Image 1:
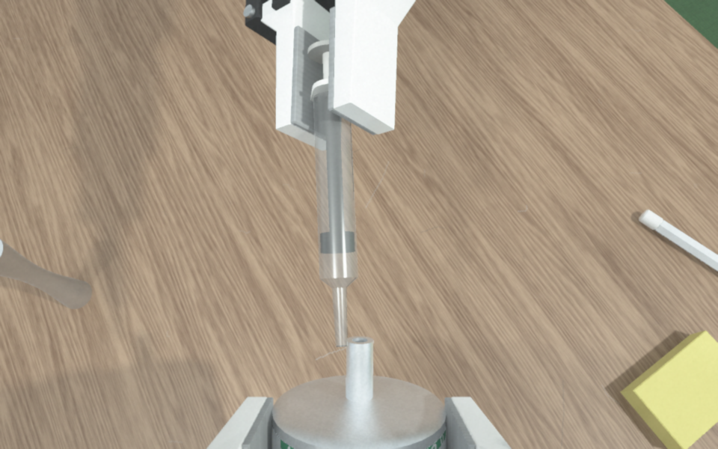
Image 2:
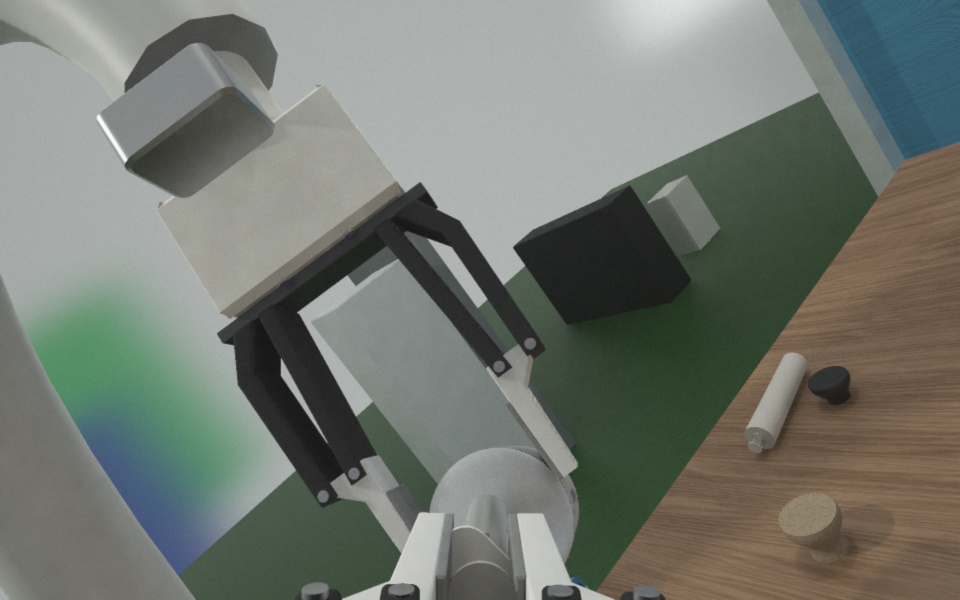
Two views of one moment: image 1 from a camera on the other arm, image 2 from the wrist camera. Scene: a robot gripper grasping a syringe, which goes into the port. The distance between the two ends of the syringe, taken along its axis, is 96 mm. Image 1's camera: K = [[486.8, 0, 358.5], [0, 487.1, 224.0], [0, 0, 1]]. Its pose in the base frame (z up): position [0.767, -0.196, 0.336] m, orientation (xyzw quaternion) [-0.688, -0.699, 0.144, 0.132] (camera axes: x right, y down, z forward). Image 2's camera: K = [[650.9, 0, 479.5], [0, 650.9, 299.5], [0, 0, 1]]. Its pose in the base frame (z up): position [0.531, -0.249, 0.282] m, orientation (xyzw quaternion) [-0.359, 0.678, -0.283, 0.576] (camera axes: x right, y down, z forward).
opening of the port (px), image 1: (359, 340)
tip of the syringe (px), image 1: (341, 346)
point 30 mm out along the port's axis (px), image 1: (360, 248)
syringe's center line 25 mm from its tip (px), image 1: (338, 264)
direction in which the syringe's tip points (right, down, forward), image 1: [0.05, 0.99, -0.13]
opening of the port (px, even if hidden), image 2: (490, 530)
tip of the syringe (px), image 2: (487, 499)
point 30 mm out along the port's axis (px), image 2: (474, 544)
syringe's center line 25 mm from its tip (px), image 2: (486, 516)
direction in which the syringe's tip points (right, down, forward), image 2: [0.03, 0.09, 1.00]
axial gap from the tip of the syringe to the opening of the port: 0.8 mm
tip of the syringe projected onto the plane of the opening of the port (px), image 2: (488, 499)
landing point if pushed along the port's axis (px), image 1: (341, 348)
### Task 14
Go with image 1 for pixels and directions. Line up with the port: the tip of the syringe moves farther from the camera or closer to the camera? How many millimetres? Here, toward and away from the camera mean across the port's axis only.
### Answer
9.0 mm farther
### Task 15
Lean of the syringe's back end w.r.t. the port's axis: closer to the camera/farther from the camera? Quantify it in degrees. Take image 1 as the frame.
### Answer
10.6 degrees farther
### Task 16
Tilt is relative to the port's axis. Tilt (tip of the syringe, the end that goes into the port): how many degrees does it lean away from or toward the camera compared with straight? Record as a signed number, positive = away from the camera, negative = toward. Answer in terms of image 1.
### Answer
-10.6°
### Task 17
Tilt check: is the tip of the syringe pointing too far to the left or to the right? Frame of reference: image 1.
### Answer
right
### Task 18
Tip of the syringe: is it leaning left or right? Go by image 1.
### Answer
Right.
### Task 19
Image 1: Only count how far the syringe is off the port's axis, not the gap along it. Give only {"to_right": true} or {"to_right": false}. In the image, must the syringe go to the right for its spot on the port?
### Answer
{"to_right": true}
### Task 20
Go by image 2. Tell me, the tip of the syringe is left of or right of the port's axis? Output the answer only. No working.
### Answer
left
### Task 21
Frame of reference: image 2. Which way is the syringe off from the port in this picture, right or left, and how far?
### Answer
Left, 0.7 mm
